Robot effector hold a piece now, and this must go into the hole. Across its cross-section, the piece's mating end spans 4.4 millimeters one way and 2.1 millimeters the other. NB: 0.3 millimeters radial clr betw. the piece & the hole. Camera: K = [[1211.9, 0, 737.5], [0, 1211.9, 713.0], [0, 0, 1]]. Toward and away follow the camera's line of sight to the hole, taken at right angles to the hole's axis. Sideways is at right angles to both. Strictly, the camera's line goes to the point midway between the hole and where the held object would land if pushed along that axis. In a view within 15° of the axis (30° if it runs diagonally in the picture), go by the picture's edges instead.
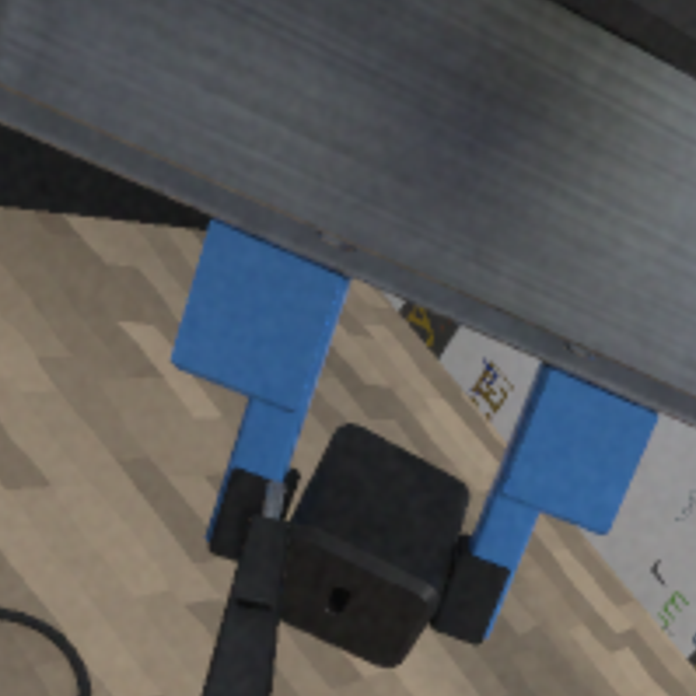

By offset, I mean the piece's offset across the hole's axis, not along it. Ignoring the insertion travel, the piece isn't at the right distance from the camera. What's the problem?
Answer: It's too close to the camera.
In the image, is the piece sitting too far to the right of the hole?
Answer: No
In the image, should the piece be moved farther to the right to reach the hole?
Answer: Yes
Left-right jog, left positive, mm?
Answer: -13 mm
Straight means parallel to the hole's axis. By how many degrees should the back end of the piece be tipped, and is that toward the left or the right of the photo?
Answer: 11°, toward the left.
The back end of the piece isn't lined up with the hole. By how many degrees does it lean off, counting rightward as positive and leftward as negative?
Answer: +11°
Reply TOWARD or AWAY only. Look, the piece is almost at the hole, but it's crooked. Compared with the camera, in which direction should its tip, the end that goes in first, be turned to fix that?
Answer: AWAY
